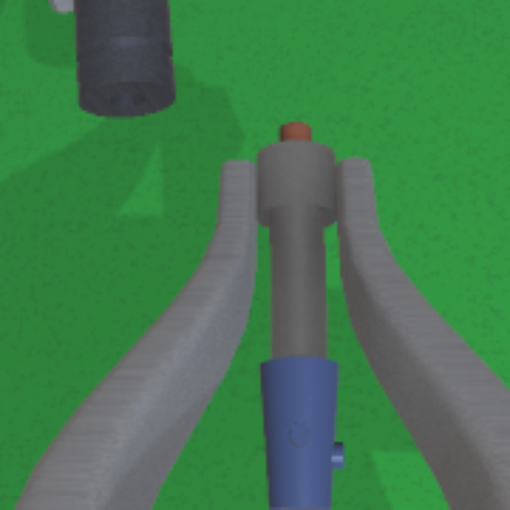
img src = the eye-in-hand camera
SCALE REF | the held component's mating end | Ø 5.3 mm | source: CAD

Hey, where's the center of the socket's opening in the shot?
(127, 100)

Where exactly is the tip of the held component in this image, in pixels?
(295, 128)

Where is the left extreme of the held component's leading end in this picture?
(278, 128)

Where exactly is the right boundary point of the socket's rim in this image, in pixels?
(145, 98)

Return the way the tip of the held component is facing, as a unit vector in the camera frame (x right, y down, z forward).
[0.01, -0.96, 0.28]

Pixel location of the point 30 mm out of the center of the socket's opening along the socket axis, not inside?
(139, 276)

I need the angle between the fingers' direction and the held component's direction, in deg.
33 degrees

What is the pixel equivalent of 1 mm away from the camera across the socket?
2.2

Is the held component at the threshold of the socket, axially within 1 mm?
no

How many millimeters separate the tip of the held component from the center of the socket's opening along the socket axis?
8.2 mm

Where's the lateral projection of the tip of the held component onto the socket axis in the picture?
(130, 146)

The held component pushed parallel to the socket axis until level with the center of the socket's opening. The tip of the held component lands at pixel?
(289, 82)

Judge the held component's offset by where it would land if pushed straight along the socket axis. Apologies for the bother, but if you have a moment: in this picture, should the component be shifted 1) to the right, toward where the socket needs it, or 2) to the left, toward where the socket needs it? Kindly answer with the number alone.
2

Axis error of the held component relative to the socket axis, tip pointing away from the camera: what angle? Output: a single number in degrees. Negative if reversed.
6

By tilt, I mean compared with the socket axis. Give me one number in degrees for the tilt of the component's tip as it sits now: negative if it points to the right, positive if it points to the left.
-5°

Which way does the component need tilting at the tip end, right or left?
Left

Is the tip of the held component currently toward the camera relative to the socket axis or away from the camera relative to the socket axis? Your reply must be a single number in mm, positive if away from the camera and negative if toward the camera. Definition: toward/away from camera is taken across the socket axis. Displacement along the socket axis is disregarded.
-1.8
